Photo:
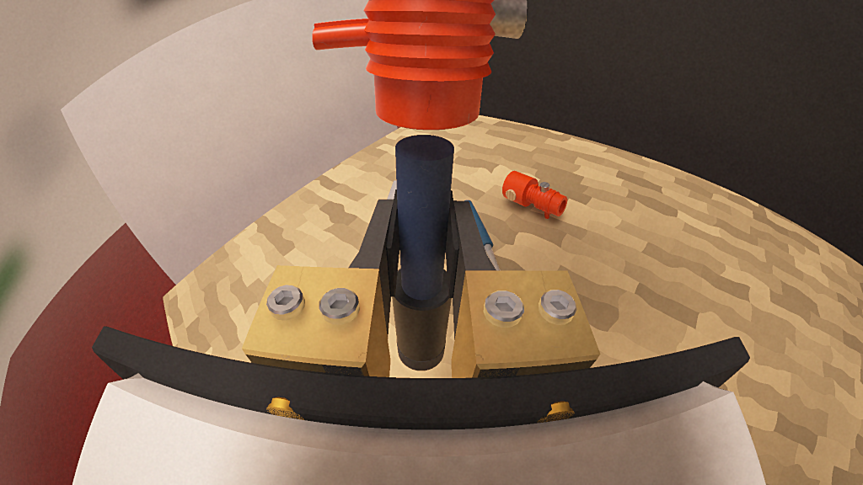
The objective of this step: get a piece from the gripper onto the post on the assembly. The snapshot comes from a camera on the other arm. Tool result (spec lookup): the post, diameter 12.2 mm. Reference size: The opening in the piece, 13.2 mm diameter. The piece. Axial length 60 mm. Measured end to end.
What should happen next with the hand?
It's lined up and straight, so push it straight on.
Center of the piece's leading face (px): (427, 110)
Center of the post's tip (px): (424, 146)
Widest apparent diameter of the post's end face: 59 px
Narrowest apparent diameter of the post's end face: 26 px
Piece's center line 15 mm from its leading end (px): (429, 35)
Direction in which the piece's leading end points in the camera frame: [-0.03, 0.72, 0.70]
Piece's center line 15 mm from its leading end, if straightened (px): (429, 35)
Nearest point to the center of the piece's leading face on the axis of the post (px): (425, 111)
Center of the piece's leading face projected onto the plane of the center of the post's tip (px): (426, 146)
